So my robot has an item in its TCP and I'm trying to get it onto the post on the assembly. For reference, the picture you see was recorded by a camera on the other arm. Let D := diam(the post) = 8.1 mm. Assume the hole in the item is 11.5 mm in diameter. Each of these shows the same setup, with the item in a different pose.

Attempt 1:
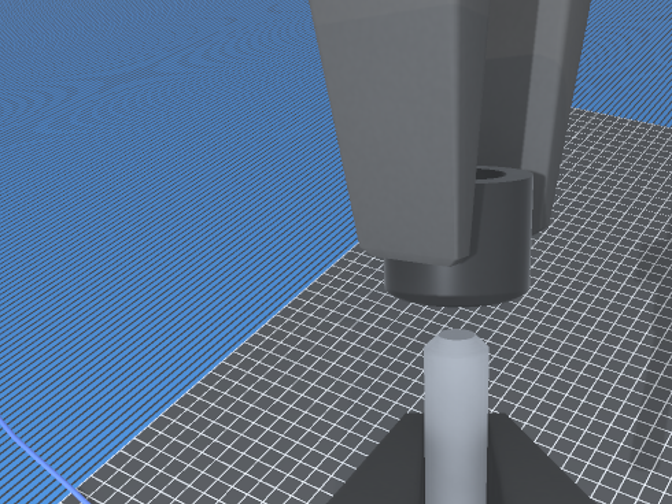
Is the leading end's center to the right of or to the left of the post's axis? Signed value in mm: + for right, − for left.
0.0
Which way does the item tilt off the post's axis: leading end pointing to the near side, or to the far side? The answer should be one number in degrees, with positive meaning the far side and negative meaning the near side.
0.0
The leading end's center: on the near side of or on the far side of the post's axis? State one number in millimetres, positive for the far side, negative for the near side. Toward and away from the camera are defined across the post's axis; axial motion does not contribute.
0.0
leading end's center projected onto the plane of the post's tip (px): [456, 334]
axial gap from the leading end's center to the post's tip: 5.9 mm

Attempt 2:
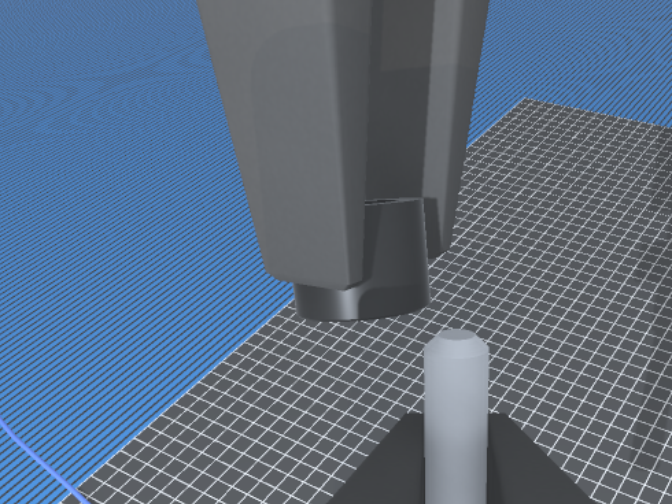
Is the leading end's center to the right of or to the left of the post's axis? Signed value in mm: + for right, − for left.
-11.6
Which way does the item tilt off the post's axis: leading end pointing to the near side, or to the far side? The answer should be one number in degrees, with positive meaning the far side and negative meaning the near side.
-6.4
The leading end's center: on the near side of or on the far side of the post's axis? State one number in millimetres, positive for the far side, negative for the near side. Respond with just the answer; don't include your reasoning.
+7.4
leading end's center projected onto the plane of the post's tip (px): [364, 318]
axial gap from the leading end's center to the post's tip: 1.3 mm

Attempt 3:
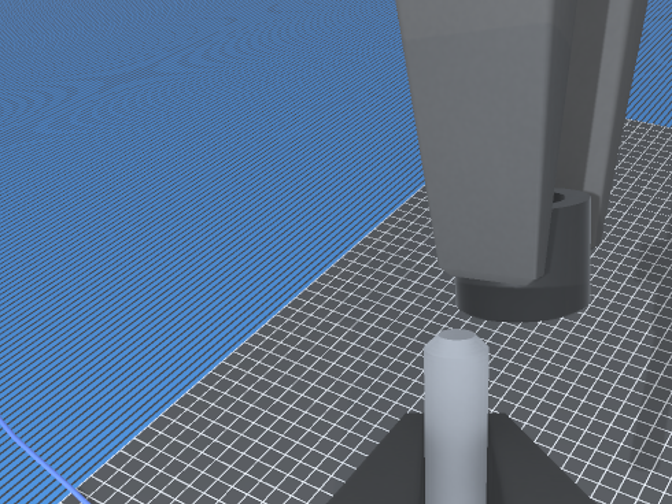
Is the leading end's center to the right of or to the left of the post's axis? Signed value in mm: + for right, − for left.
+8.3
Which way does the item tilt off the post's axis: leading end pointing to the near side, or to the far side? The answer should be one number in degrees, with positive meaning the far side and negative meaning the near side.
+0.9
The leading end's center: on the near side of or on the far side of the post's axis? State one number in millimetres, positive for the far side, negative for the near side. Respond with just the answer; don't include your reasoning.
+8.3
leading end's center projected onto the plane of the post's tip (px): [522, 316]
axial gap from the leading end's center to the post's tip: 1.9 mm

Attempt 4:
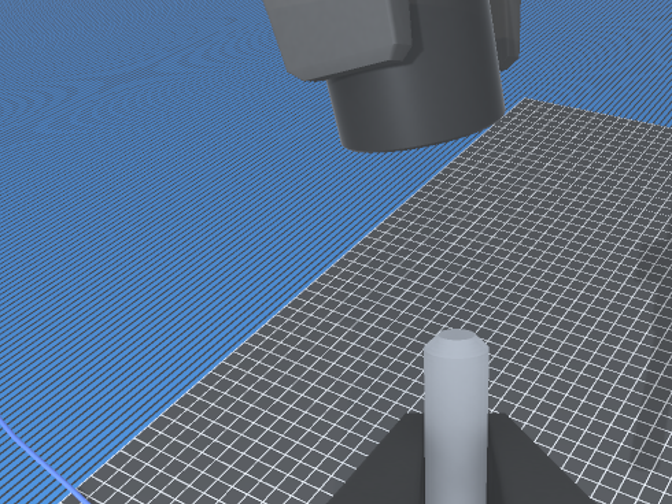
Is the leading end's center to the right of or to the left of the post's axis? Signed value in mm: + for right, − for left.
-3.8
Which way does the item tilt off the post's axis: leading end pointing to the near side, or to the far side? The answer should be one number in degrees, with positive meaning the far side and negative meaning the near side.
+8.5
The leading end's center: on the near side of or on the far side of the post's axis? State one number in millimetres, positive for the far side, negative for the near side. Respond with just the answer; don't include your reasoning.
-7.4
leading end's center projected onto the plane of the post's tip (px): [424, 354]
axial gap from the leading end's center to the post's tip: 25.1 mm

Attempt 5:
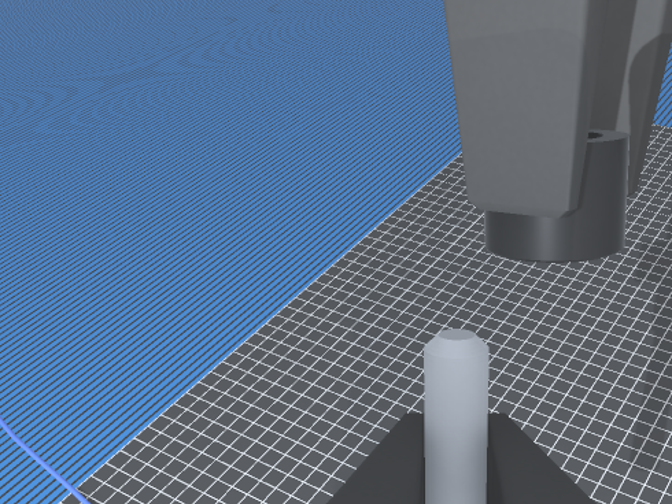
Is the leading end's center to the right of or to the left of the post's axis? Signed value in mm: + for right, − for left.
+11.8
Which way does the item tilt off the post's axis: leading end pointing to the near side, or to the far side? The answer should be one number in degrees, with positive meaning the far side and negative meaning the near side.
+1.2
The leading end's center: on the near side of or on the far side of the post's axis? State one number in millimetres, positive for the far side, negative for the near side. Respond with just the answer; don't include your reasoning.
+7.3
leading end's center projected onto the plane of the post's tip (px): [550, 319]
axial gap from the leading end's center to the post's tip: 9.7 mm

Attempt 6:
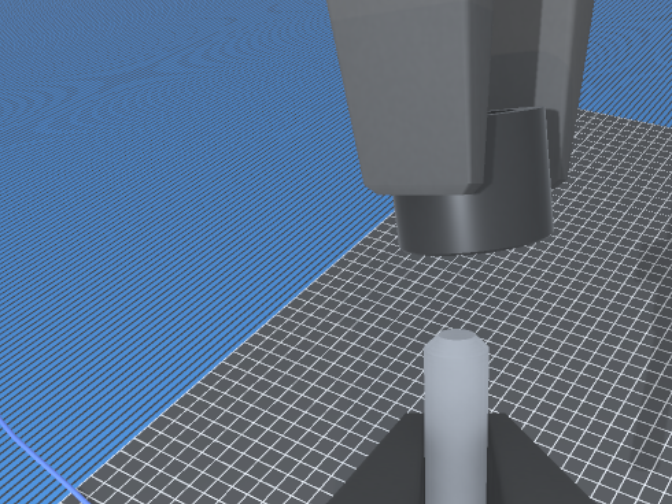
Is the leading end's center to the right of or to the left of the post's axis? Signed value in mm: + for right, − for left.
+2.2
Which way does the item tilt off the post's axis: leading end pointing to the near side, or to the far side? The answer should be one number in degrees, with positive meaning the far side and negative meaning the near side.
-1.5
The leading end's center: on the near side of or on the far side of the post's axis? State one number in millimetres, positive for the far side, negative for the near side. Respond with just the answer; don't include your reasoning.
-4.5
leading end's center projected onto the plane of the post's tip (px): [474, 346]
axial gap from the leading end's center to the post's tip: 12.7 mm

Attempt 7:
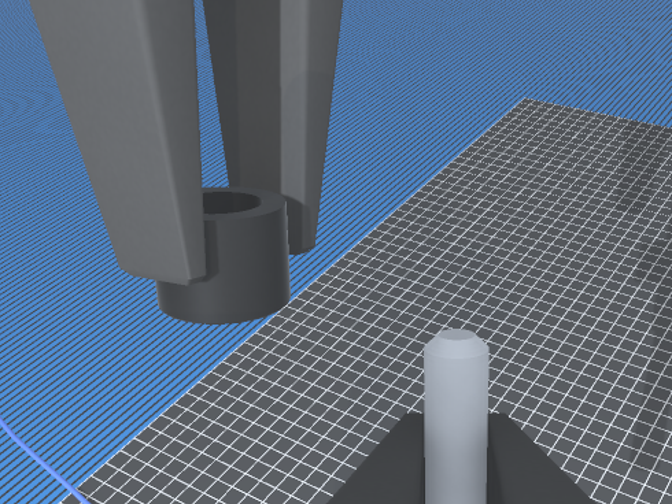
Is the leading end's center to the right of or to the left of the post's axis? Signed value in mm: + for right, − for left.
-29.4
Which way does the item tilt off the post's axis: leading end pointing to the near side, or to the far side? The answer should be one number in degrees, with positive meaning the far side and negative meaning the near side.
+5.6
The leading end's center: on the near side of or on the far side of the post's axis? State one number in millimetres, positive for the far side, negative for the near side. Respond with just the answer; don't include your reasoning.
+16.0
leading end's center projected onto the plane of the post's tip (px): [226, 307]
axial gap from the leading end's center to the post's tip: 1.0 mm

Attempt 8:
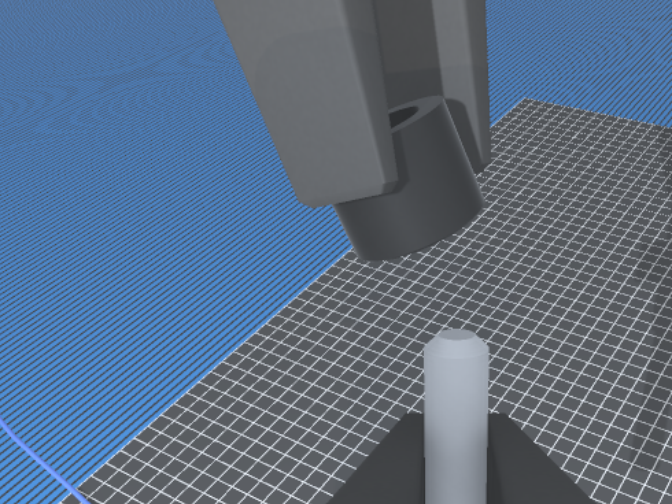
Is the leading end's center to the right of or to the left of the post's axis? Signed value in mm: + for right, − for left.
-4.4
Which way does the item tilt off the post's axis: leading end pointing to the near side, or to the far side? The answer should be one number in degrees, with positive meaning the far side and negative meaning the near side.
+7.5
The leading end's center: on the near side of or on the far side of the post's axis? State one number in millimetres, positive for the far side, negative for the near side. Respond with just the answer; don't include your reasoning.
+6.7
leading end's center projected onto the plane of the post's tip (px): [421, 318]
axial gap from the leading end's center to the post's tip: 11.9 mm
